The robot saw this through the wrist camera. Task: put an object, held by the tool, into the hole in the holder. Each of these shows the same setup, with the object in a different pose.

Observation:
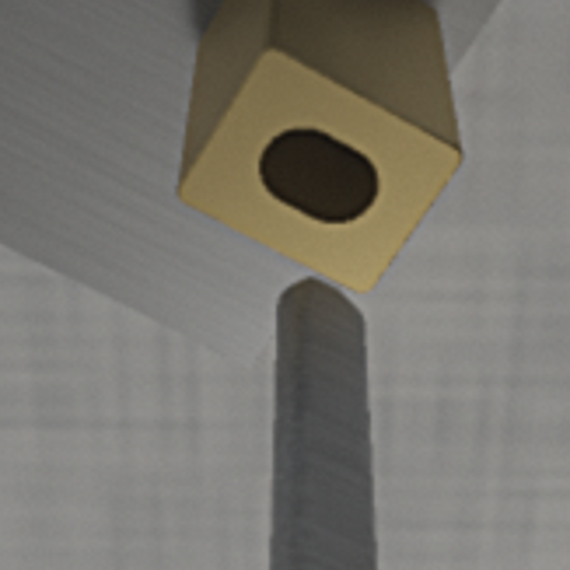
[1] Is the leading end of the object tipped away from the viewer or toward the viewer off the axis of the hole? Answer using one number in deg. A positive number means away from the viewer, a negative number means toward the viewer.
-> 0.0

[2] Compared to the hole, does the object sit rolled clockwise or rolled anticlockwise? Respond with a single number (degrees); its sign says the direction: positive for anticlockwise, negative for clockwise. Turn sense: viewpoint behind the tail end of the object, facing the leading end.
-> 0.0

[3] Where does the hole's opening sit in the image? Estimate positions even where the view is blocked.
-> (319, 176)

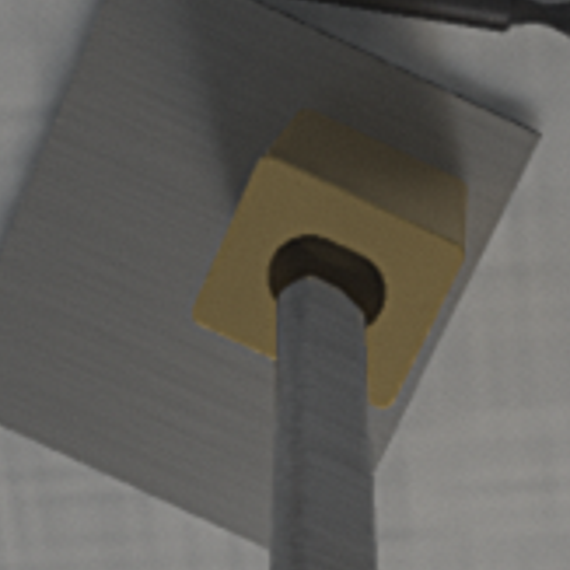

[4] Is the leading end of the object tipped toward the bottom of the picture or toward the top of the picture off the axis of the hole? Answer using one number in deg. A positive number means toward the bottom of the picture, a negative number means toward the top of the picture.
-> -16.9

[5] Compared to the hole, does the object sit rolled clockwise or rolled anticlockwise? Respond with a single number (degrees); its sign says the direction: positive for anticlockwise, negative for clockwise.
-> -7.1

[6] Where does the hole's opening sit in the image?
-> (326, 284)

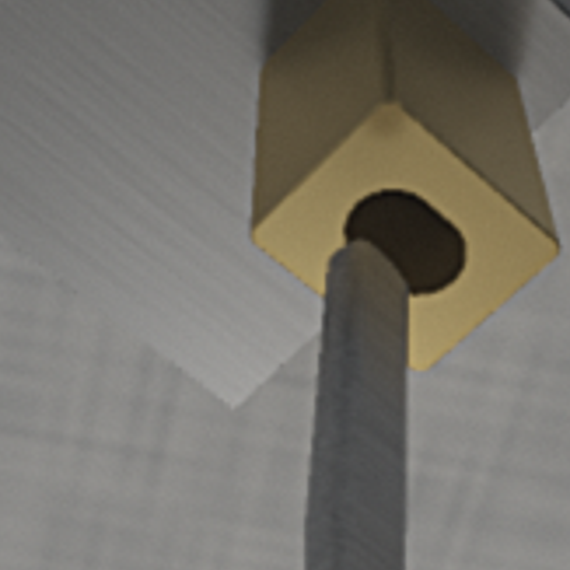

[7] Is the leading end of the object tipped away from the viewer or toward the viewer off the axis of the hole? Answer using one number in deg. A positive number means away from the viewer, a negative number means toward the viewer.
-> -1.9

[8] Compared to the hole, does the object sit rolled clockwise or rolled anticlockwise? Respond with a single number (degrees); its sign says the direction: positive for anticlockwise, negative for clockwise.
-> -1.9

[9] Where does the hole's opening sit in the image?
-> (405, 243)

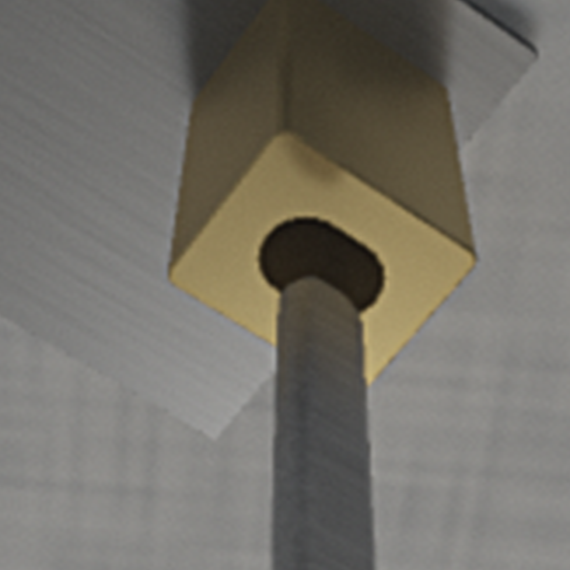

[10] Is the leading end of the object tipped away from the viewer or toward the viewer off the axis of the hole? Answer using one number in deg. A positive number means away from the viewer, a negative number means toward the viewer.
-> 0.0

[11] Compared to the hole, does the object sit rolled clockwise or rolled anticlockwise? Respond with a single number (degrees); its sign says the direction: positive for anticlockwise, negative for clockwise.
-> 0.0

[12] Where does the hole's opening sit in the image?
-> (321, 268)

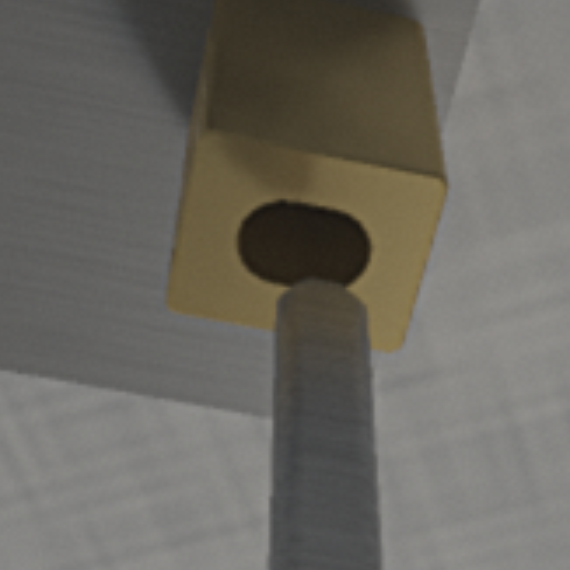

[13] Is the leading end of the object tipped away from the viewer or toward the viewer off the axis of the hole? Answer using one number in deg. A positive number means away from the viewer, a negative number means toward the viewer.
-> 0.0

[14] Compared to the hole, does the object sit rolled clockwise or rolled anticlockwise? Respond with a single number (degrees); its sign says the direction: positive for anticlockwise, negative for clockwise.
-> 0.0

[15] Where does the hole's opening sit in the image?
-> (304, 247)

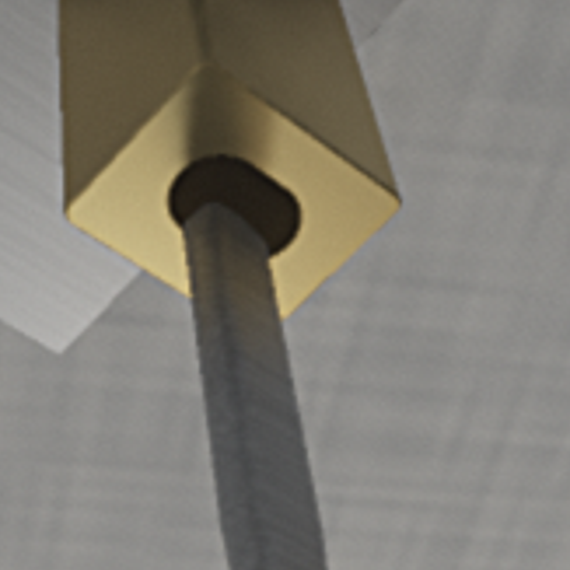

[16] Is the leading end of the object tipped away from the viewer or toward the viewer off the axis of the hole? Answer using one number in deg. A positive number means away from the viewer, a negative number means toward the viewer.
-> +0.1

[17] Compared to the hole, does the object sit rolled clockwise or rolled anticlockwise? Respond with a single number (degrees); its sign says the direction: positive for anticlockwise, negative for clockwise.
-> 0.0

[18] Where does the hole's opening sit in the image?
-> (235, 210)

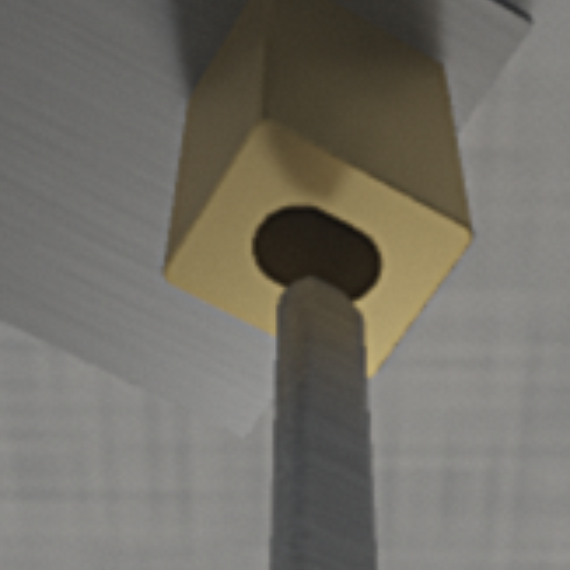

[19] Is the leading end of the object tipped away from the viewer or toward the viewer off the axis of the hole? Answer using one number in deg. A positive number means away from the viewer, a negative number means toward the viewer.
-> +0.1

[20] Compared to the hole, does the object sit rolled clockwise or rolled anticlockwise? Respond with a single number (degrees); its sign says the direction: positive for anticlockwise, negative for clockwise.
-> 0.0

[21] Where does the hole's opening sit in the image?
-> (317, 256)

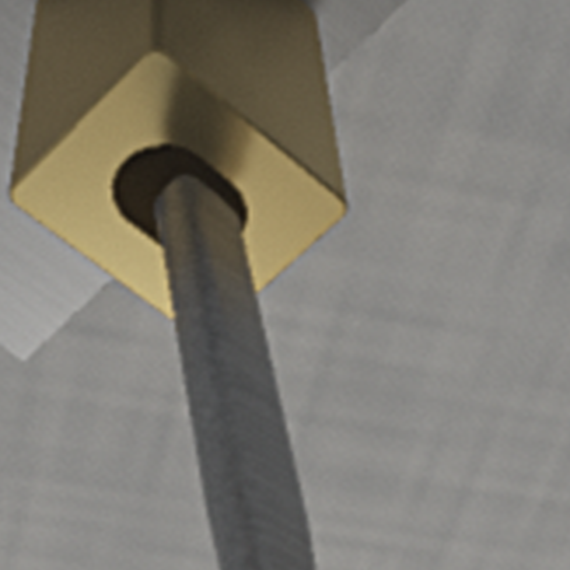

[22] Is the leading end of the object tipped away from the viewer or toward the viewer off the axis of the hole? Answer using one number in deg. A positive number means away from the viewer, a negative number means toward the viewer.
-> -5.0

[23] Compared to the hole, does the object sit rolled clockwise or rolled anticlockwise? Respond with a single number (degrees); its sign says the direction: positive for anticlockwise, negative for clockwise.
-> -0.6

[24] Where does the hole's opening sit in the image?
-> (180, 202)
